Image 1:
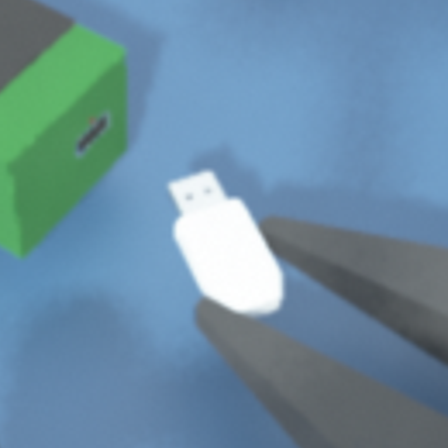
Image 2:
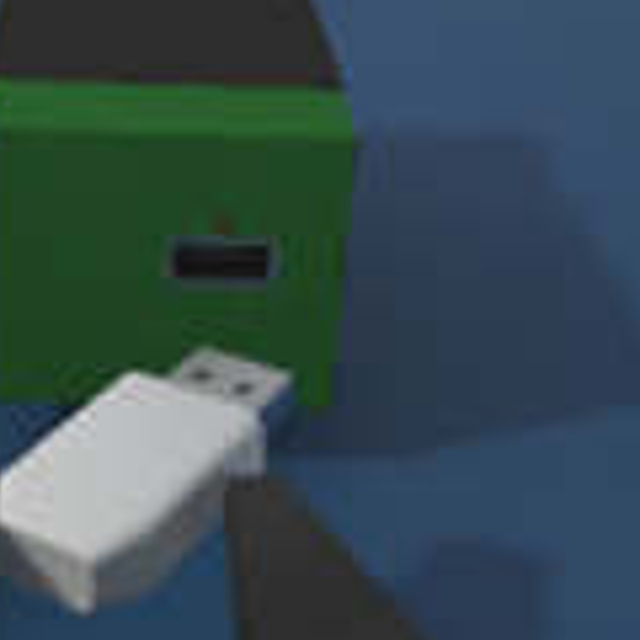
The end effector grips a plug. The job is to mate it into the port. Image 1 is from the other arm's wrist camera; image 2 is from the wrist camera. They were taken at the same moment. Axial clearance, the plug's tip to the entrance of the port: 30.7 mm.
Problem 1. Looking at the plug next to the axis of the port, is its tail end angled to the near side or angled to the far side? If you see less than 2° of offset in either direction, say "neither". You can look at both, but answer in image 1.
Near side
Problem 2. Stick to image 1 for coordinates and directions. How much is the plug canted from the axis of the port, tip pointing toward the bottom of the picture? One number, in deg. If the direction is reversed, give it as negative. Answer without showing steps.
-28
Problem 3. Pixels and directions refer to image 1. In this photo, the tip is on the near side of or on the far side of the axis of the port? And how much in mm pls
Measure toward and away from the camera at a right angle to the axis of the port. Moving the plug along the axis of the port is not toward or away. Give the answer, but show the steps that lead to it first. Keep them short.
Image 1: tip at [189, 182], port at [92, 134]
Image 2: tip at [246, 377], port at [221, 262]
Let g be the gap along the axis, d the offset away from image 1's camera, and s the offset downward in image 1
s ≈ -1.1 mm
In image 1 it looks 27.8 mm out along the axis: 0.91 g + 0.42 d = 27.8
In image 2 it looks 13.2 mm out along the axis: 0.44 g + 0.81 d + 0.38 s = 13.2
Solving: g = 30.4 mm, d = 0.3 mm
Final answer: 0.3 mm to the far side
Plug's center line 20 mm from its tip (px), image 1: [220, 242]
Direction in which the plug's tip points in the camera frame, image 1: [-0.38, -0.78, 0.50]
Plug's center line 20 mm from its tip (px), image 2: [153, 461]
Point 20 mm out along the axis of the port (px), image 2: [231, 336]
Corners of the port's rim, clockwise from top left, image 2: [173, 243], [271, 245], [268, 281], [172, 279]
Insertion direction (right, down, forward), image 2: [0.01, -0.37, 0.93]
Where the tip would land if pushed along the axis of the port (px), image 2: [228, 258]
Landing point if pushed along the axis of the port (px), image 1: [94, 130]
